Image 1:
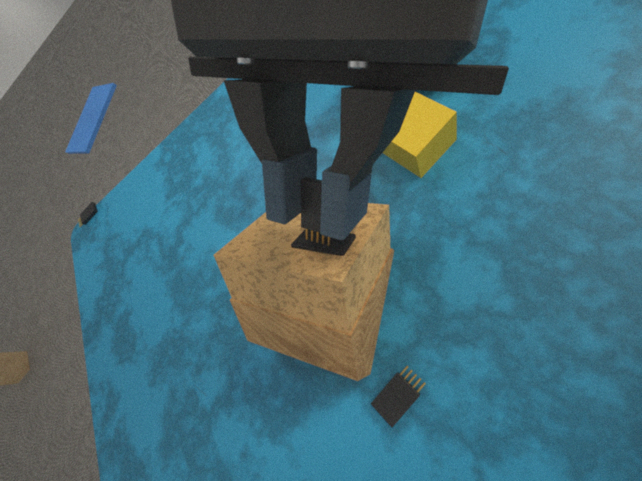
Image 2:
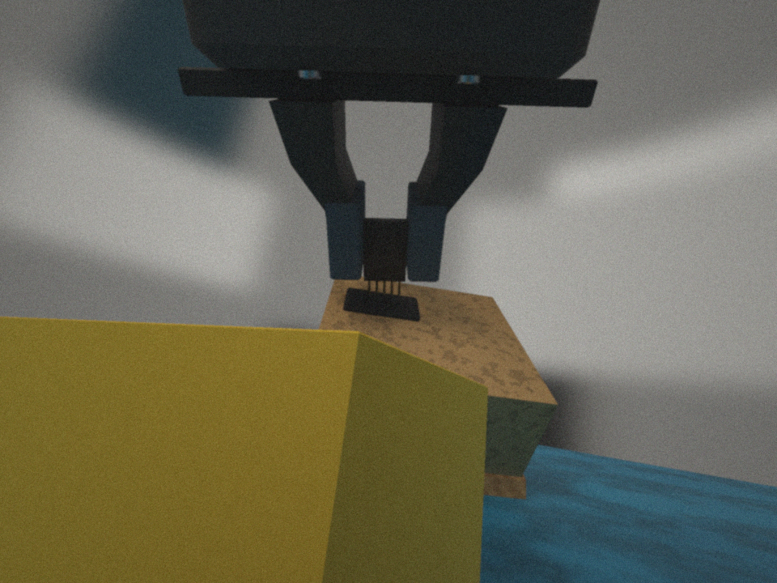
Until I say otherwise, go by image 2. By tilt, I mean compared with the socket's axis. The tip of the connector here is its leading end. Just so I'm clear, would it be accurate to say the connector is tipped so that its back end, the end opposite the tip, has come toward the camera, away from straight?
Yes

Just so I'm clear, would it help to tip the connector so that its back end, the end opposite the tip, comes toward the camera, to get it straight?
No

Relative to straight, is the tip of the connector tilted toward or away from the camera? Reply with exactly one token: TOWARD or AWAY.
AWAY

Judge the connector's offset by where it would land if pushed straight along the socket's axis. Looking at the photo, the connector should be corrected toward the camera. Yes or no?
Yes

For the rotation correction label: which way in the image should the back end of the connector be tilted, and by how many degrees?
Right, 8°
